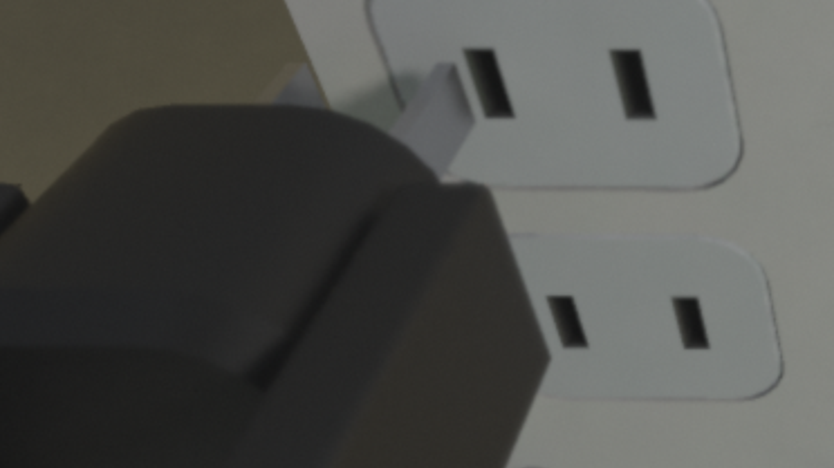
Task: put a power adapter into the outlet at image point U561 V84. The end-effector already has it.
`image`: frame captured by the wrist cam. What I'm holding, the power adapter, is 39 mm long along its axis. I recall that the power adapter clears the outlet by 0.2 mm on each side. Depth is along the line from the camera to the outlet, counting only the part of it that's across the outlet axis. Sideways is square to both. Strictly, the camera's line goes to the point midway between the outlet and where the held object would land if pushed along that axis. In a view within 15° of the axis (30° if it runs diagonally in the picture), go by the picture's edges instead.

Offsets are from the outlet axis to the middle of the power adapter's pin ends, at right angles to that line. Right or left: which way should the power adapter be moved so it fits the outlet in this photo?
right
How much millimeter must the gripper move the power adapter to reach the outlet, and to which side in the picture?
11.7 mm to the right
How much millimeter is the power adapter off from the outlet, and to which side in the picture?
11.7 mm to the left
